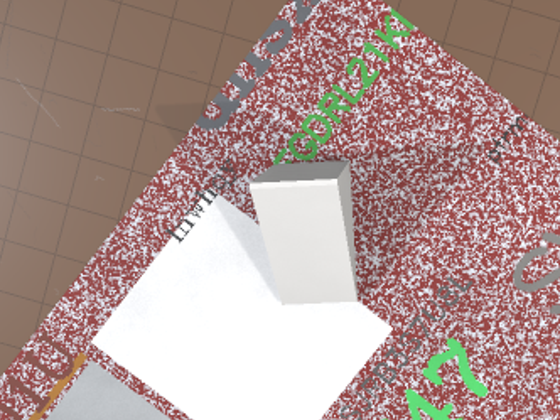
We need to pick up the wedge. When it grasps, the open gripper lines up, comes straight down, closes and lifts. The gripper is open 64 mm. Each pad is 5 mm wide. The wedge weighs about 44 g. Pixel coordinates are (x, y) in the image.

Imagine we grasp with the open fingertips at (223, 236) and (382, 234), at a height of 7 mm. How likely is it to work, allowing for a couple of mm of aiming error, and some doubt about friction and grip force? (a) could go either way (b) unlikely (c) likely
c
